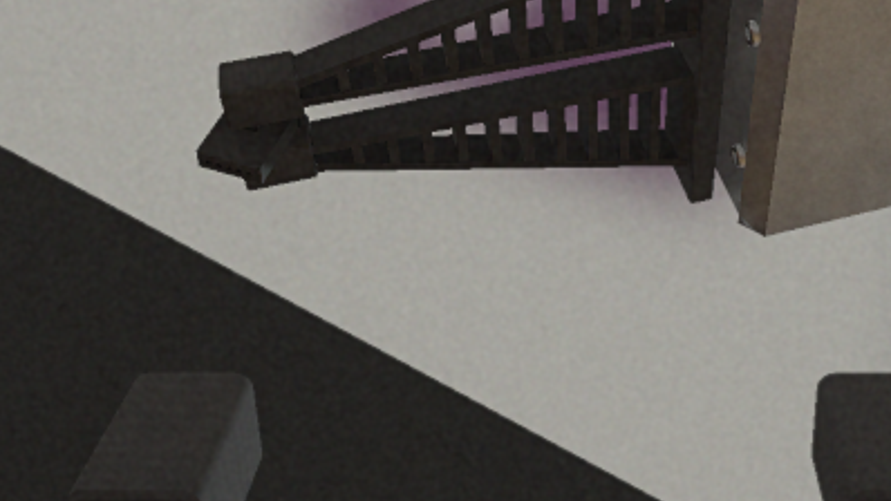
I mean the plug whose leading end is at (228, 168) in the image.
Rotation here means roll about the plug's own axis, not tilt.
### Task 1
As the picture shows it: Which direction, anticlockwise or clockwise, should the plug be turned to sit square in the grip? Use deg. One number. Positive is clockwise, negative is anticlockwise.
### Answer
-8
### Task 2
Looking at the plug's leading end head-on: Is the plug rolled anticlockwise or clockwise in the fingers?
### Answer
clockwise
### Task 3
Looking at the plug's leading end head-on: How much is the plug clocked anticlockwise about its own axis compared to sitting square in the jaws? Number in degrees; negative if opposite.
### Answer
-8
